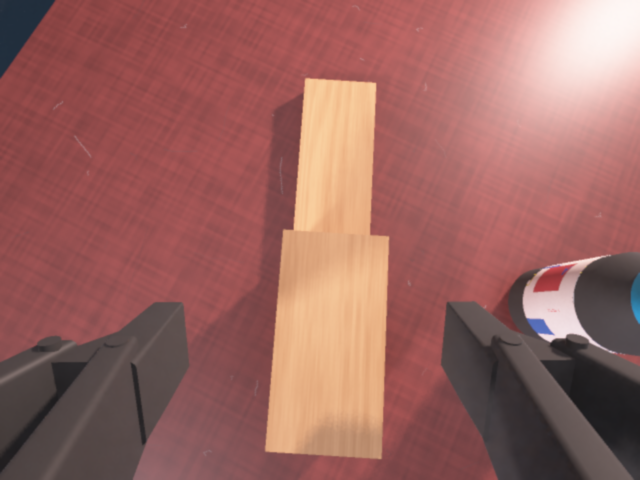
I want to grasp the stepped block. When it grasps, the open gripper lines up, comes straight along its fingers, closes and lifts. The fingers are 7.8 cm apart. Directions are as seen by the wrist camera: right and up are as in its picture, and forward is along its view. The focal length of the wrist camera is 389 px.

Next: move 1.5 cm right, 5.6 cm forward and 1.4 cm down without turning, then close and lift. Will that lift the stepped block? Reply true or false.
true
